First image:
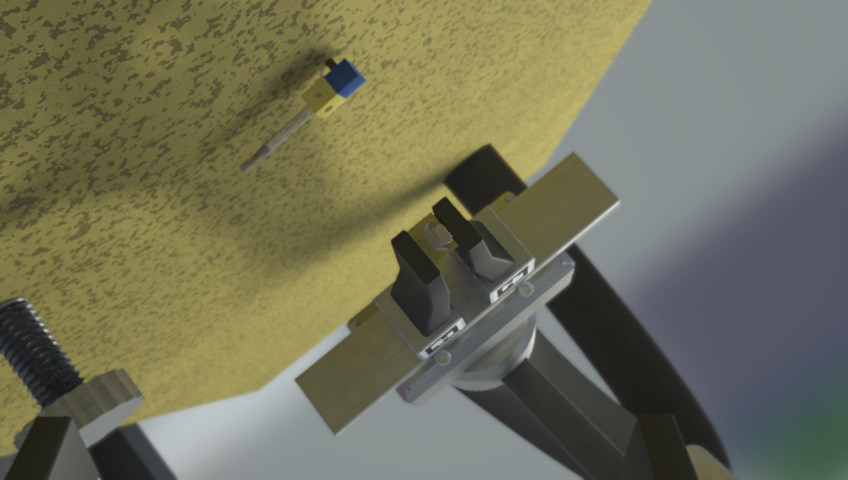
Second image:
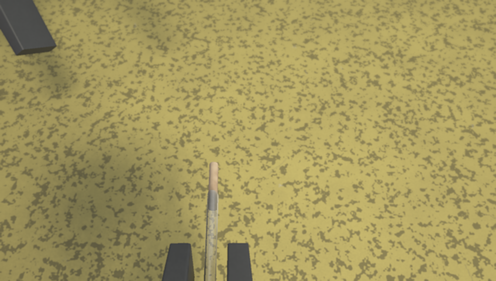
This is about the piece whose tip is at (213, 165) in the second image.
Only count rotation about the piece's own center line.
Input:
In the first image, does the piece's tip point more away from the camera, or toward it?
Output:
toward
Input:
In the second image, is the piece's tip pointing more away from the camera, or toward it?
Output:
away
